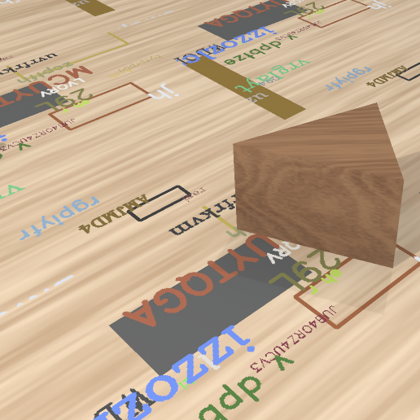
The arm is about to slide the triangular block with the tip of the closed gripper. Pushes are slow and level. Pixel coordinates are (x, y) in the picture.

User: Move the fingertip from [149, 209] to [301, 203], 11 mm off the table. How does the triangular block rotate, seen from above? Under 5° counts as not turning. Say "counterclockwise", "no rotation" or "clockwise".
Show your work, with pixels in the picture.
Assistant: In the picture, it goes mostly right.
The center of mass is at [335, 184]. Projected to the push's height, it's at [334, 202].
The push's line passes through the center of mass.
Pushing right, through the center of mass, slides it with almost no turn.
Answer: no rotation
